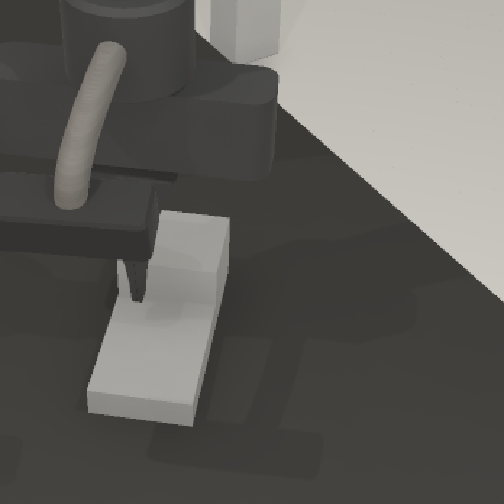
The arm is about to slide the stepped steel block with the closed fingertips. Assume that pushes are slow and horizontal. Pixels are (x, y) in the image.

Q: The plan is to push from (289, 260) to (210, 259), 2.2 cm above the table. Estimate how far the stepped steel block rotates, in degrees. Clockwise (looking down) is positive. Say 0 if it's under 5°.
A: -8

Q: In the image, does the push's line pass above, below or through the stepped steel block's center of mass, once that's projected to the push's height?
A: Above it

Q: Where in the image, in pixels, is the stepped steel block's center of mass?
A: (167, 300)
